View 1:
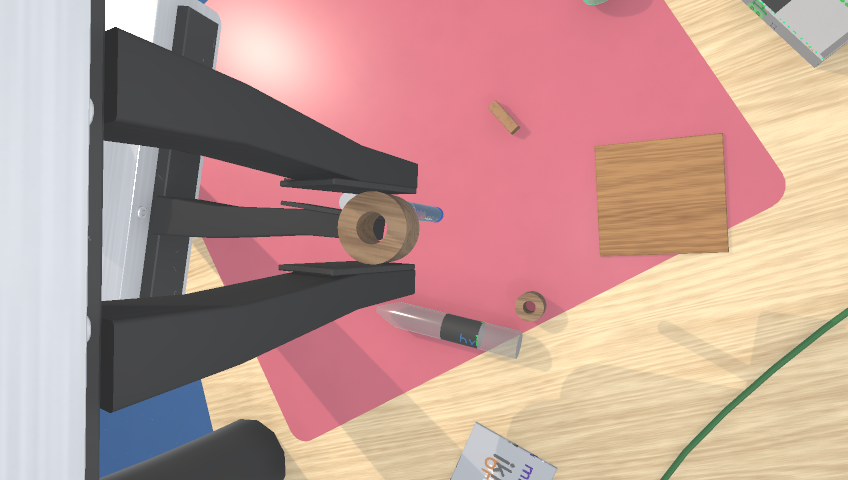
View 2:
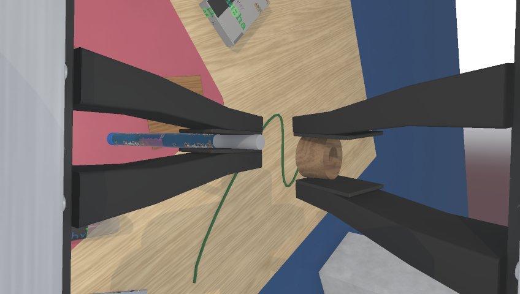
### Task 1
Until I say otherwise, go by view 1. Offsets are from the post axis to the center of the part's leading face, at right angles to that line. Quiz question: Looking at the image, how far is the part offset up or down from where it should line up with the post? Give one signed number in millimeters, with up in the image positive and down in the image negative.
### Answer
-7.4 mm
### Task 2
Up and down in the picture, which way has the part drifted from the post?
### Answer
Down
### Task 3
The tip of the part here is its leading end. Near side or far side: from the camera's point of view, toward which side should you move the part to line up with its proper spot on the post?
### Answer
Far side
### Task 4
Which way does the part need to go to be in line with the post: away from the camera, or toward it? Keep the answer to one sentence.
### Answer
It needs to go away from the camera.
